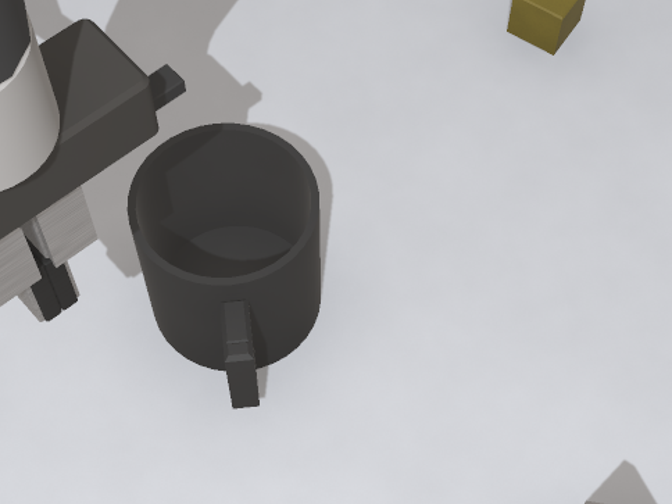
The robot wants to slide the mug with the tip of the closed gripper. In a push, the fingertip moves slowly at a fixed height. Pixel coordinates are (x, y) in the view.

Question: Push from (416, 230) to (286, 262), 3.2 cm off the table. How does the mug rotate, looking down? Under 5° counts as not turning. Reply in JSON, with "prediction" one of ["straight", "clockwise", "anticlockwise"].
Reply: {"prediction": "straight"}
